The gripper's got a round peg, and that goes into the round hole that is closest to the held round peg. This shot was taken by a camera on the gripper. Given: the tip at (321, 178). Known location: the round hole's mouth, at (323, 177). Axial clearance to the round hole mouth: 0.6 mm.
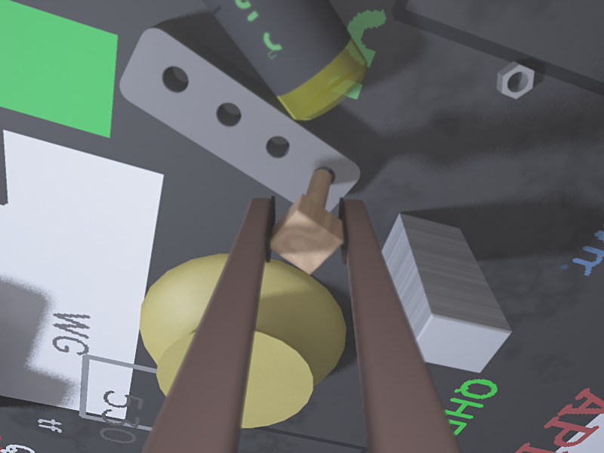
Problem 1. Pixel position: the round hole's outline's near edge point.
(323, 167)
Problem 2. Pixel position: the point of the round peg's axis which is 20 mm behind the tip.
(313, 208)
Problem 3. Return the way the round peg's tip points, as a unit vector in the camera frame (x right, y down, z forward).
[0.16, -0.55, 0.82]
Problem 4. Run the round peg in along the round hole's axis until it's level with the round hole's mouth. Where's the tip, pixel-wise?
(321, 177)
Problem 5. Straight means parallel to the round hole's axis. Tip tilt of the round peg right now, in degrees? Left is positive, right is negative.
-8°
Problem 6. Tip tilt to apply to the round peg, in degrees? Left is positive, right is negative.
+8°
